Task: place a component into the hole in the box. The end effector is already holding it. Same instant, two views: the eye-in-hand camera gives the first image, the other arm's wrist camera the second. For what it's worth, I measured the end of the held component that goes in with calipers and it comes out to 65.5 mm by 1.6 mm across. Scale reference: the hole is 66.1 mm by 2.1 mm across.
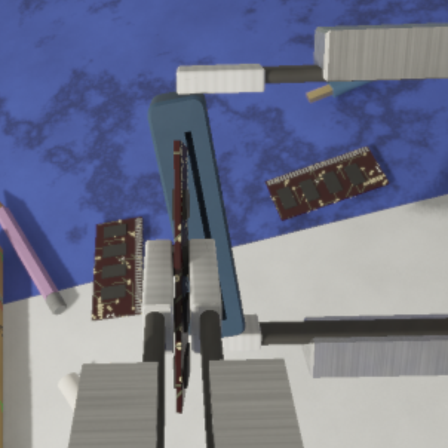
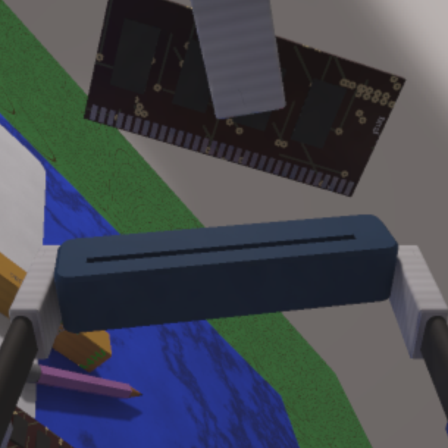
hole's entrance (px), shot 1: (206, 231)
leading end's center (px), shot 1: (185, 261)
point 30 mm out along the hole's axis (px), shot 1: (209, 272)
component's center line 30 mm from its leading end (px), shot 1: (178, 278)
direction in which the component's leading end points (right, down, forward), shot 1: [0.06, -0.05, 1.00]
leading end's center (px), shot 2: (221, 158)
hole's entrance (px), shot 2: (224, 248)
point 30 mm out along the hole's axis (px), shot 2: (224, 134)
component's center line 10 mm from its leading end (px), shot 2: (234, 119)
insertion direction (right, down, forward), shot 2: [0.00, 0.86, 0.52]
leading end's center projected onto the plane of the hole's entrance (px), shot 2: (222, 233)
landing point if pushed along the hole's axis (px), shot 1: (186, 234)
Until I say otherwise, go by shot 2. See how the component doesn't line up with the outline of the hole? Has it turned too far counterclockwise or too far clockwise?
clockwise
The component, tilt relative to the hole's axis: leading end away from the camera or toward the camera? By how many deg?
toward, 2 degrees
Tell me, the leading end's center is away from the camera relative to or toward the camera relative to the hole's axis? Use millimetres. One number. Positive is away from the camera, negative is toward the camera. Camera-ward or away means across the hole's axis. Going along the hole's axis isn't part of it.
+7
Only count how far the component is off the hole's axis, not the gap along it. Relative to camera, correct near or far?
Near
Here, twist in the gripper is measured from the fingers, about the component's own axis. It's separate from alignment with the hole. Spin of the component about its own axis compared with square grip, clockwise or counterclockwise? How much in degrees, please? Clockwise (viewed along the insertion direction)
clockwise, 1 degree
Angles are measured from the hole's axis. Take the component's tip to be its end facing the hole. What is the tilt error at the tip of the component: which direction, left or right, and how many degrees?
Left, 18°
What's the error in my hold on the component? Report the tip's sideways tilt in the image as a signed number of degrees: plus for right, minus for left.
-18°
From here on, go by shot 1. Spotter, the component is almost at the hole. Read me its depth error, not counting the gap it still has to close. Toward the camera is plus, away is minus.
-1 mm
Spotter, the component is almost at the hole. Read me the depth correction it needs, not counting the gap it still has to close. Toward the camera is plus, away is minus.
+1 mm
